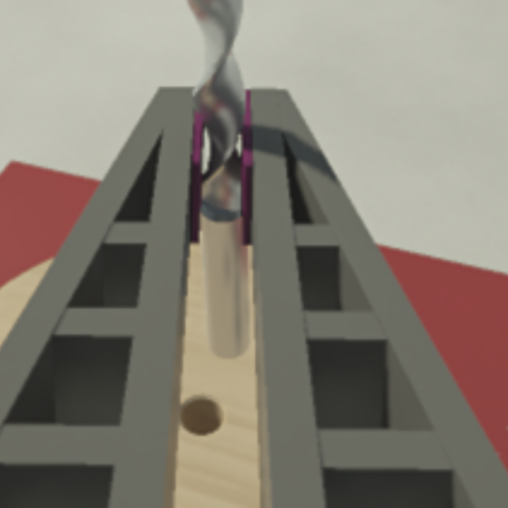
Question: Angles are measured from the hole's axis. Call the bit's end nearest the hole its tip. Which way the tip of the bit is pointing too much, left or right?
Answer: It points too much to the right.

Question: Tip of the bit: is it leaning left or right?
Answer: Right.

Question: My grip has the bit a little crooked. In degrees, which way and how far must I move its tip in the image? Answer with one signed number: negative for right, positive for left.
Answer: 2°

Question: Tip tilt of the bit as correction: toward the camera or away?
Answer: As correction, the tip should be tilted 12° toward the camera.

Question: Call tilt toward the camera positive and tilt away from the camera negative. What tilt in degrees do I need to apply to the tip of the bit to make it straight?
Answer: +12°

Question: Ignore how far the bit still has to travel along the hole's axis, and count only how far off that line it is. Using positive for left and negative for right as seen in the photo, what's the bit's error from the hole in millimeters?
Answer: -3.4 mm

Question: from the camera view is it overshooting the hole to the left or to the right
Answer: to the right
